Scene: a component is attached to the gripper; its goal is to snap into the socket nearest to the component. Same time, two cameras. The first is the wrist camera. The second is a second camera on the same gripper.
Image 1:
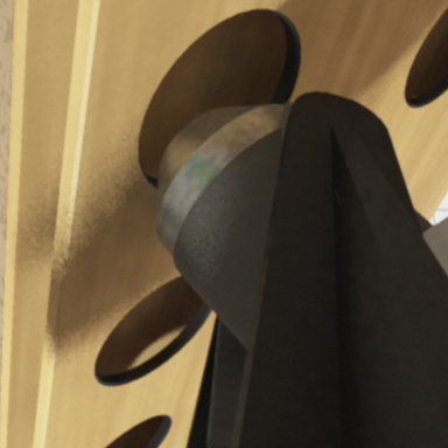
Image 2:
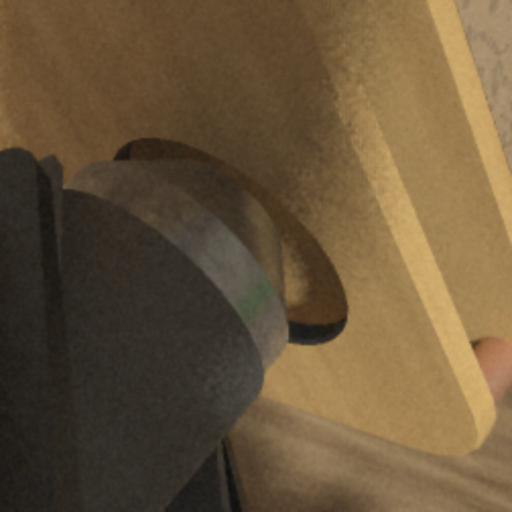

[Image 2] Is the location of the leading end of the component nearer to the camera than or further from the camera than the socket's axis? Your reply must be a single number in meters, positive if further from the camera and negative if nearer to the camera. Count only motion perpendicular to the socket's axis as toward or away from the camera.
-0.0062

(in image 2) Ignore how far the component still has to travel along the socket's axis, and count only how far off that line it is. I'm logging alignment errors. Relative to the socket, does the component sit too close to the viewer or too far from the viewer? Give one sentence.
It sits too close to the viewer.

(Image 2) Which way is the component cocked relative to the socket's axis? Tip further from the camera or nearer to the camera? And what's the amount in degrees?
further, 2 degrees

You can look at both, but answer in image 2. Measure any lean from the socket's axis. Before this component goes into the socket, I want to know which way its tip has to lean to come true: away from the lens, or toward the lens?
Toward the lens

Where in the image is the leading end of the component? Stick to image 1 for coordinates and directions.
(200, 150)

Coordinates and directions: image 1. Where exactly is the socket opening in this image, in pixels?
(224, 108)

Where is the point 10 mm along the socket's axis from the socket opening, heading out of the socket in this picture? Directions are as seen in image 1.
(274, 151)

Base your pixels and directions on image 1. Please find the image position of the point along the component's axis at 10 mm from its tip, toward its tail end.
(247, 197)

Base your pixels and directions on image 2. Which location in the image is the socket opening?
(223, 248)

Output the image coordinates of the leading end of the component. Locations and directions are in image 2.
(220, 219)

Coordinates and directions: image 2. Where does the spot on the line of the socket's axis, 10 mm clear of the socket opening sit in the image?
(163, 320)

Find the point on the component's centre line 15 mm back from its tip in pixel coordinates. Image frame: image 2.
(119, 330)

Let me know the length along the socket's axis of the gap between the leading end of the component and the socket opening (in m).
0.0009 m

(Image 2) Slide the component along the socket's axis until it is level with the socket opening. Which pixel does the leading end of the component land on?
(225, 212)

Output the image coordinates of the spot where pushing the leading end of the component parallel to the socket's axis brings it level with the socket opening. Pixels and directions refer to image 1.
(196, 147)

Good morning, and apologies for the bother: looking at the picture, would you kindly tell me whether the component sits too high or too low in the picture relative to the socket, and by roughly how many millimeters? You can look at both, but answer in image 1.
Too low, by 6.5 mm

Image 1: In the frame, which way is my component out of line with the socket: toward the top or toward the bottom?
bottom
